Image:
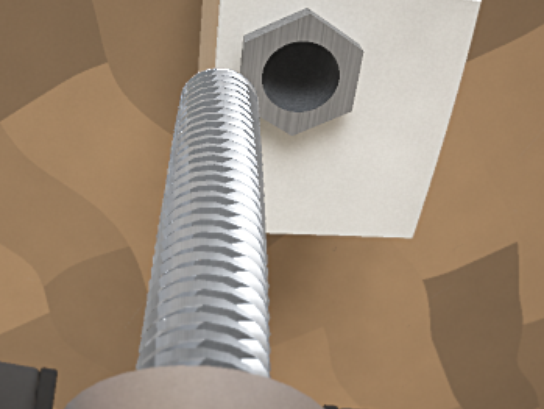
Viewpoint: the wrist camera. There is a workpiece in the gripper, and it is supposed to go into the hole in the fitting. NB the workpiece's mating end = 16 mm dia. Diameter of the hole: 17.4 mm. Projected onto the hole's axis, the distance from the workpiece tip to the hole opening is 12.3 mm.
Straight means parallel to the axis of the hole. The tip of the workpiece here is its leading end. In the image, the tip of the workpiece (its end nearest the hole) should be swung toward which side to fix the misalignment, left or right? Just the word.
left

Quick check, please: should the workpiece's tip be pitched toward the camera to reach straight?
Yes

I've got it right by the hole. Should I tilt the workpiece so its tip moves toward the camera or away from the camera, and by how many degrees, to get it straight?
Tip toward the camera, 2°

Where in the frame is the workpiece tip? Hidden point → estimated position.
[218, 101]

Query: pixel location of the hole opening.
[301, 77]

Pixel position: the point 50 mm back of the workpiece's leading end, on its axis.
[210, 268]

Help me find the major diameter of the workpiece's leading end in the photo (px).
72 px

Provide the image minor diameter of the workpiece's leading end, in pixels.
64 px

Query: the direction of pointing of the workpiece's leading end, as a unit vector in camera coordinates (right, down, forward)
[0.09, -0.64, 0.76]

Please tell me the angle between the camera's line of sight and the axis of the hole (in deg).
28°

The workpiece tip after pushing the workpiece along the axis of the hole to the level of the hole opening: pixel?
[215, 75]

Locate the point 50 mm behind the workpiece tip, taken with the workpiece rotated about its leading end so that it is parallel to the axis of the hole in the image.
[238, 273]

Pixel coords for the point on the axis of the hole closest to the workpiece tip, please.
[310, 104]
